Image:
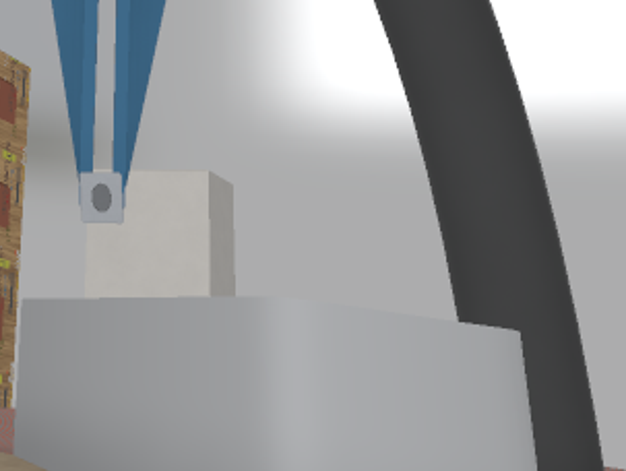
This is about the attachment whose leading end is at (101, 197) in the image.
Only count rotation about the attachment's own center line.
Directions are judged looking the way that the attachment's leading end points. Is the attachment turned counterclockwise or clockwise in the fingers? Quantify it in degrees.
4° clockwise
